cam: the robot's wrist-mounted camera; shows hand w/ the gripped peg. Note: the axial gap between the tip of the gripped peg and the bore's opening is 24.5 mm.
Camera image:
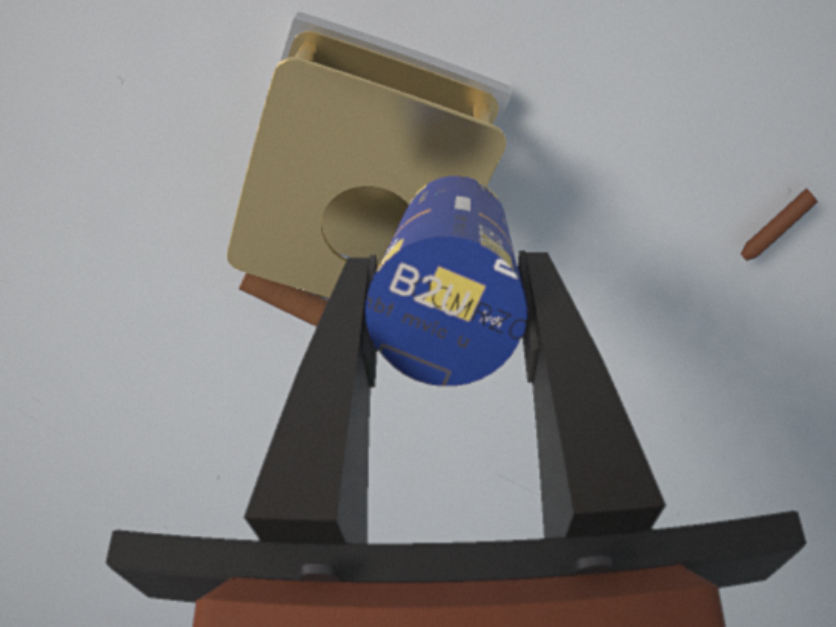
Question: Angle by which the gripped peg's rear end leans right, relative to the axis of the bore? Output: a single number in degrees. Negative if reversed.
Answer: -5

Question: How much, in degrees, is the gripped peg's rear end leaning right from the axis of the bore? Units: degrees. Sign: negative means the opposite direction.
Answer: -5

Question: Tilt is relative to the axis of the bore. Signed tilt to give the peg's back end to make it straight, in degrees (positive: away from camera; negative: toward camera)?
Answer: +20°

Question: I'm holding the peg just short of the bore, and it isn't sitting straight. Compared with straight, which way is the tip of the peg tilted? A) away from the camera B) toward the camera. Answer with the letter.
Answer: A

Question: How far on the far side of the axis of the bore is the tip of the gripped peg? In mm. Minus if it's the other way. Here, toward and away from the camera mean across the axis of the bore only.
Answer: -18.2

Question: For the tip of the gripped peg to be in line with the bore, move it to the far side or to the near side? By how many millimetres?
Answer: Far side, 18.2 mm

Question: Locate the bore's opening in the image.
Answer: (369, 228)

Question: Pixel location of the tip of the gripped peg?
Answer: (455, 226)

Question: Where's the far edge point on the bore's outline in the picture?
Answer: (368, 267)

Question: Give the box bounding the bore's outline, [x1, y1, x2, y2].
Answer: [321, 186, 418, 267]

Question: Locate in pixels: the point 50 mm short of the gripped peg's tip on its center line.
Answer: (448, 286)

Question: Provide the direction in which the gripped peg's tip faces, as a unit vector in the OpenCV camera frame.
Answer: [0.05, -0.30, 0.95]

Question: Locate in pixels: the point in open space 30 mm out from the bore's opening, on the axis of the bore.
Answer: (360, 290)

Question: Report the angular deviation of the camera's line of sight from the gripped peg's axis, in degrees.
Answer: 13°

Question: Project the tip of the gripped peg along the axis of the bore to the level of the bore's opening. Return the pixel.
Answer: (453, 180)

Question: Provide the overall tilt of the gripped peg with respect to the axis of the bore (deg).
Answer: 20°
